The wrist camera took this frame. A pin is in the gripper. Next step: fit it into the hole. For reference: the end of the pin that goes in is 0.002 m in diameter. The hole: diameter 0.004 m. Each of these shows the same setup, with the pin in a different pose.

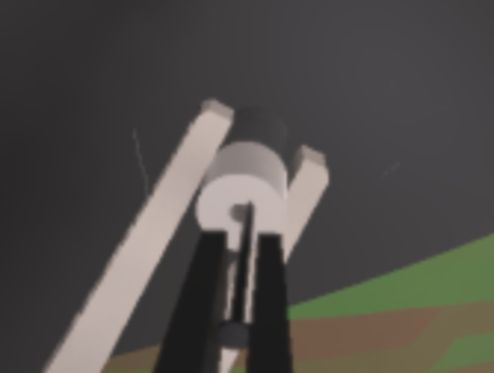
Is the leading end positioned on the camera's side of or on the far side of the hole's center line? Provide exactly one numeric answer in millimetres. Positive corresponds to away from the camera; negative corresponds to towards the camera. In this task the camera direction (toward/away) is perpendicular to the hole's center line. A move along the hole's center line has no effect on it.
-5.2
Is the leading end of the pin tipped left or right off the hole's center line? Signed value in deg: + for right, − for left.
-1
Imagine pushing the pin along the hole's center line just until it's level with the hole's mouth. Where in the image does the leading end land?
[252, 189]

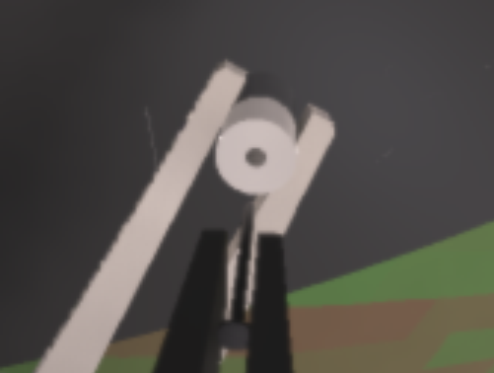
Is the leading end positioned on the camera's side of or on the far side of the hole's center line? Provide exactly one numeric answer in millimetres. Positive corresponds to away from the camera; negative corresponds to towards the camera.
-0.1
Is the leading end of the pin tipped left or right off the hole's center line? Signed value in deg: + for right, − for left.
0
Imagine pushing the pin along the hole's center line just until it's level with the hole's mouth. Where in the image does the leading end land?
[256, 157]

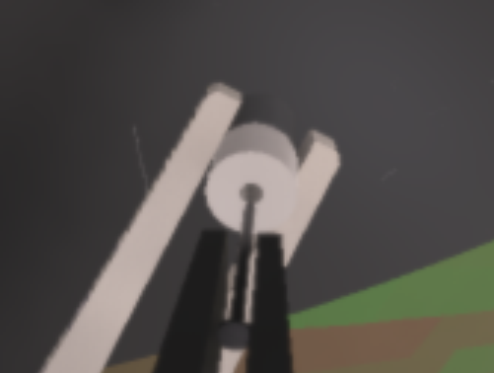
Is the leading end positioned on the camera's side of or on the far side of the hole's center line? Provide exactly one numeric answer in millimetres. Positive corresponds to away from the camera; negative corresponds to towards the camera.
0.0
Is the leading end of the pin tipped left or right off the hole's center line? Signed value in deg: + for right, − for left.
0
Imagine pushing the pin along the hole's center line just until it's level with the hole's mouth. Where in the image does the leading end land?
[251, 193]
